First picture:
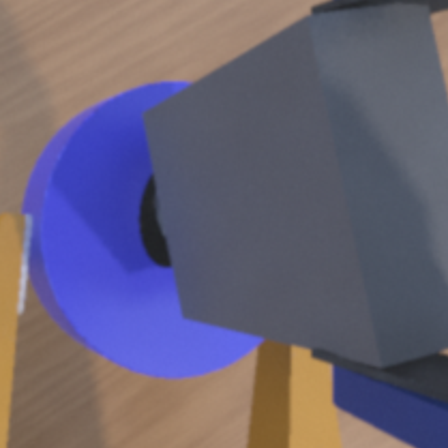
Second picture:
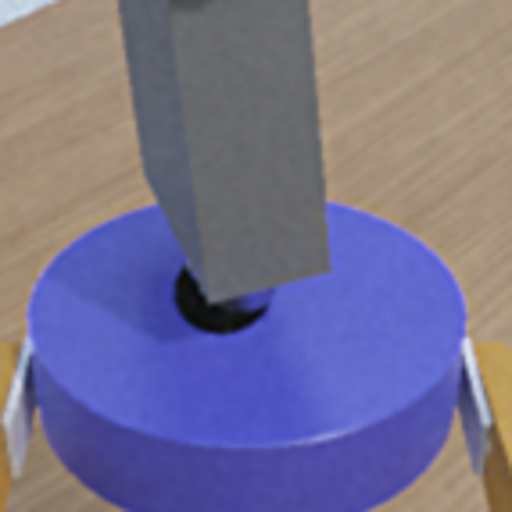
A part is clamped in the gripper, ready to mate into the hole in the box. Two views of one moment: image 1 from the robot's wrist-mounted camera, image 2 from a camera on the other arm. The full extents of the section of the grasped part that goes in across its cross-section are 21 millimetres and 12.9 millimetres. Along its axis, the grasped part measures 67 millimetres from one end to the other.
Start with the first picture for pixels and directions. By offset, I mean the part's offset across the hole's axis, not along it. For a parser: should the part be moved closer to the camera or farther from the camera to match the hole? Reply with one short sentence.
It should be moved closer to the camera.
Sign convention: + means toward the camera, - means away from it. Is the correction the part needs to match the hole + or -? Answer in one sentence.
The correction is +.
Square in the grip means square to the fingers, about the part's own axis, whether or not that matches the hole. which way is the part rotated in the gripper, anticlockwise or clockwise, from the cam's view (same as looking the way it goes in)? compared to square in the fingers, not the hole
anticlockwise
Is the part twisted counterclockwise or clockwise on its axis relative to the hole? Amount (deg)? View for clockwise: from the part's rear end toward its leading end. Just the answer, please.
17° counterclockwise
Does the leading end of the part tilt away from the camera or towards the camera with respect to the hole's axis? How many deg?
6° away
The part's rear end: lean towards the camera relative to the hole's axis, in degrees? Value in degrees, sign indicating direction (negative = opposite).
6
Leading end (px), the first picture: (181, 210)
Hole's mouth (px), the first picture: (170, 214)
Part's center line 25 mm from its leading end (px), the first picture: (236, 202)
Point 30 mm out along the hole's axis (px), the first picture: (252, 214)
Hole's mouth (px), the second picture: (222, 289)
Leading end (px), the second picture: (236, 279)
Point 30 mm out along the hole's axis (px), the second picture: (220, 97)
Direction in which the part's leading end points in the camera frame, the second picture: [0.10, 0.94, 0.34]
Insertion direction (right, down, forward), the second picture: [0.00, 0.93, 0.38]
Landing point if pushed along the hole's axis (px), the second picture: (236, 285)
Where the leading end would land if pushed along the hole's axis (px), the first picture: (179, 210)
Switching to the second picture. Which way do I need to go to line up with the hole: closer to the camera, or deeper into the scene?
Closer to the camera.
